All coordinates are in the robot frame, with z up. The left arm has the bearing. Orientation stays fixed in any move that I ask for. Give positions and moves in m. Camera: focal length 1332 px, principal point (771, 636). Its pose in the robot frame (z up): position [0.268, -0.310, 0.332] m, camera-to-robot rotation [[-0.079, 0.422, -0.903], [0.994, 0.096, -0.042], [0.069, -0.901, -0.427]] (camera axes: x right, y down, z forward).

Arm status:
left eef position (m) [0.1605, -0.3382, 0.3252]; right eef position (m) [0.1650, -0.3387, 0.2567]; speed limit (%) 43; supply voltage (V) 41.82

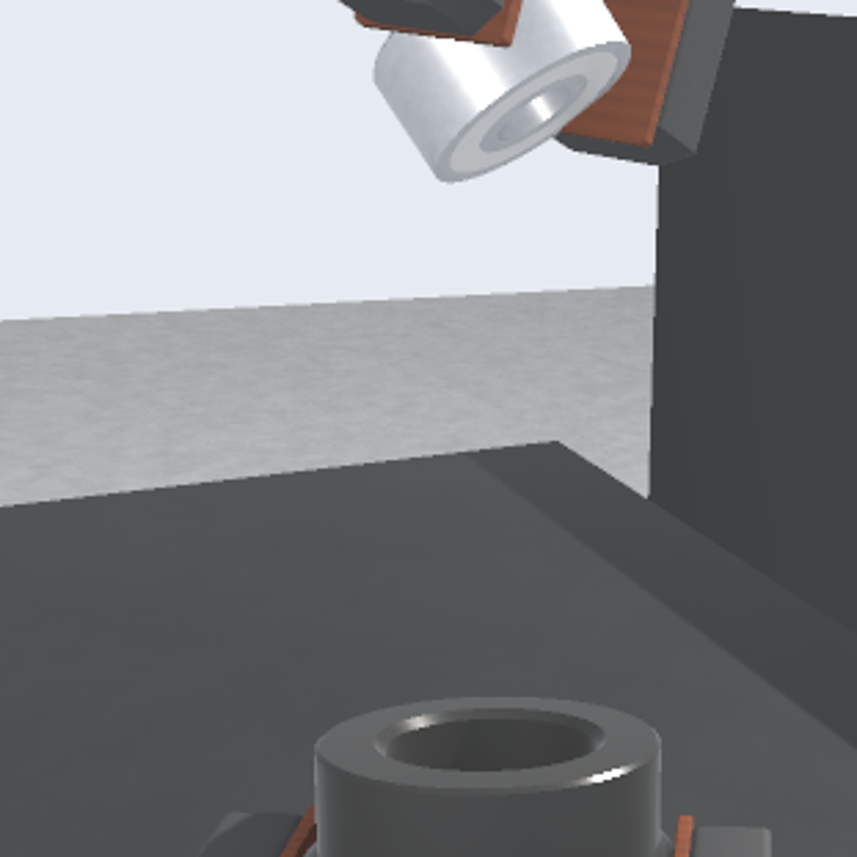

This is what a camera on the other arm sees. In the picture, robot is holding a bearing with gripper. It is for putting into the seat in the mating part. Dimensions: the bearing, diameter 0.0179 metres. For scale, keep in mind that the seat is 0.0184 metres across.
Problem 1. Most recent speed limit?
43%
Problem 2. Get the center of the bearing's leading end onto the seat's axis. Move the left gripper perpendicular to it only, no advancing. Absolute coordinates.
[0.1557, -0.3432, 0.3238]
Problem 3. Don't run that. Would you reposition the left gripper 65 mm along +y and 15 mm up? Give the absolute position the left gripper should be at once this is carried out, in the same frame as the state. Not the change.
[0.1605, -0.2732, 0.3402]
